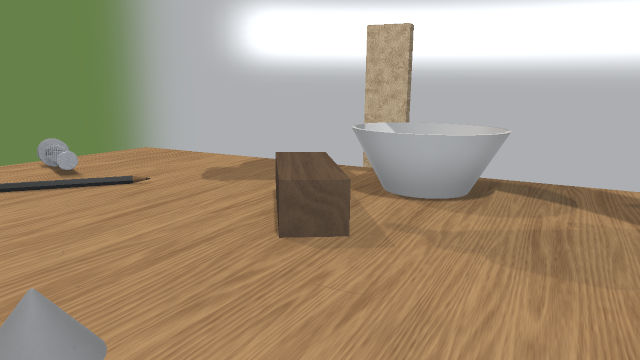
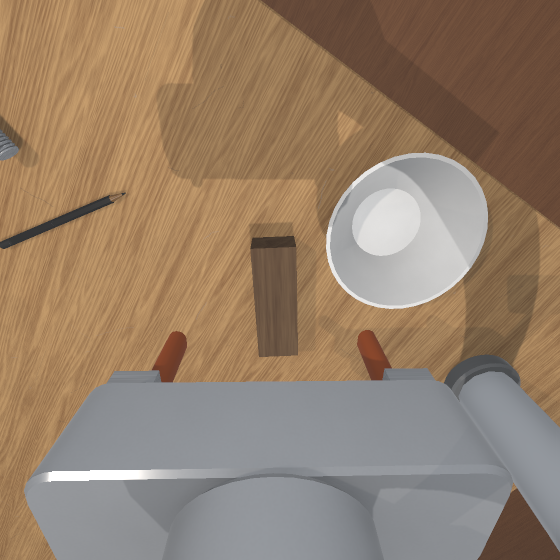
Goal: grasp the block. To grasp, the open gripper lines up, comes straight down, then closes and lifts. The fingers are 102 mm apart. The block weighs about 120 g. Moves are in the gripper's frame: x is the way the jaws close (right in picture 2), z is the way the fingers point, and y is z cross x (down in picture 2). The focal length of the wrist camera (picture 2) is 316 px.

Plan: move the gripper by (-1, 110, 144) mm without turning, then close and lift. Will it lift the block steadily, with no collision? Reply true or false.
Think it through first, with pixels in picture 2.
Open fingertips: (227, 346) and (315, 345)
Their height above the table: 24 mm
Way in: clear.
The fingers overlap it by 12 mm from their tips.
Width at the pads: 44 mm
Once gripped, the pads press on it head-on.
Weight: about 120 g
Center of mass: (275, 298), 61 mm horizontally from the middle of where it's gripped
The pads can hold that.
Answer: true

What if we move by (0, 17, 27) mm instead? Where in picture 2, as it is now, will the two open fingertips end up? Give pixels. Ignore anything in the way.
(199, 338) and (345, 337)

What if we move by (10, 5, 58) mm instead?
(219, 302) and (351, 301)

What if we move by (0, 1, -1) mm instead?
(186, 344) and (357, 342)

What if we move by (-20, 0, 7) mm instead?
(155, 335) and (322, 333)
